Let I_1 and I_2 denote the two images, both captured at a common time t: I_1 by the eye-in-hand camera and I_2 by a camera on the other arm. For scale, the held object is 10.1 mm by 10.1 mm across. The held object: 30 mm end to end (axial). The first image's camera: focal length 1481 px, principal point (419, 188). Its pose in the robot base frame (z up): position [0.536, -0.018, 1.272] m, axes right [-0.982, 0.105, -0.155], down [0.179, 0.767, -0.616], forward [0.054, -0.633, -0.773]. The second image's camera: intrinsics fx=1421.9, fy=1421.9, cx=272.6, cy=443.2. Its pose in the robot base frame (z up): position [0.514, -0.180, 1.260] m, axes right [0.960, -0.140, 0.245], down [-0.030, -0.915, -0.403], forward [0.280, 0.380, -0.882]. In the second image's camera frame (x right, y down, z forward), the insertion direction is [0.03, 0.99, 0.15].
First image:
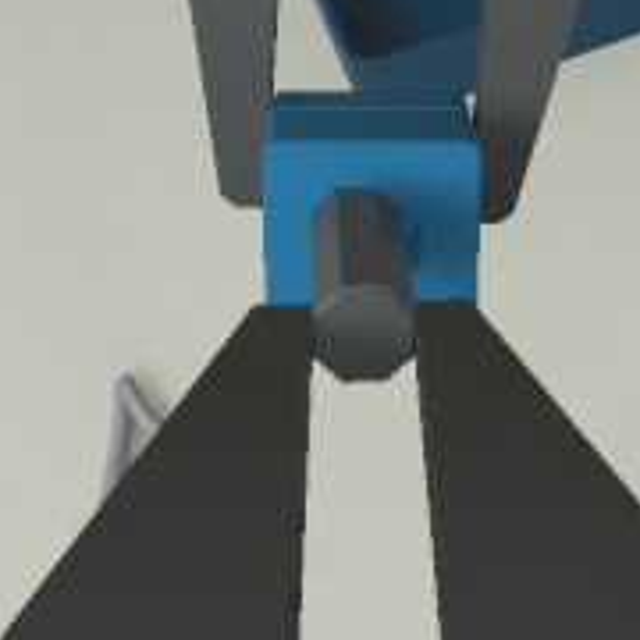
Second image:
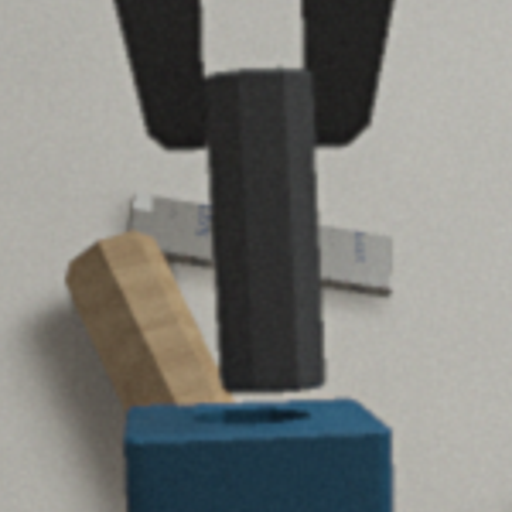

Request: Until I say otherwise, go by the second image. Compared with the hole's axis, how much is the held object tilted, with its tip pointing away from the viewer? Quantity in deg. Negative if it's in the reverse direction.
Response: 0
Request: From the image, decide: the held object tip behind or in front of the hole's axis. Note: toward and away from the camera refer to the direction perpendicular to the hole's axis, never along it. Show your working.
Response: The second image: tip at (272, 388), hole at (250, 416)
The first image: tip at (355, 226), hole at (371, 245)
Let g be the gap along the axis, d the offset away from the second image's camera, and s the offset to the right in the second image
s ≈ 2.2 mm
In the second image it looks 2.7 mm out along the axis: 0.99 g + 0.13 d = 2.7
In the first image it looks -2.2 mm out along the axis: 0.36 g + 0.93 d - 0.11 s = -2.2
Solving: g = 3.2 mm, d = -3.3 mm
Answer: in front
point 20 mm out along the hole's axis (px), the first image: (374, 314)
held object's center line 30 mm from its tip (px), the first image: (364, 336)
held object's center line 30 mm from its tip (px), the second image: (256, 74)
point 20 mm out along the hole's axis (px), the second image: (244, 214)
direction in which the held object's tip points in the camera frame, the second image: [0.05, 0.99, 0.15]
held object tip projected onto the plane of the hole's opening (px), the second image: (273, 420)
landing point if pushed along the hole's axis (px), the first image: (354, 217)
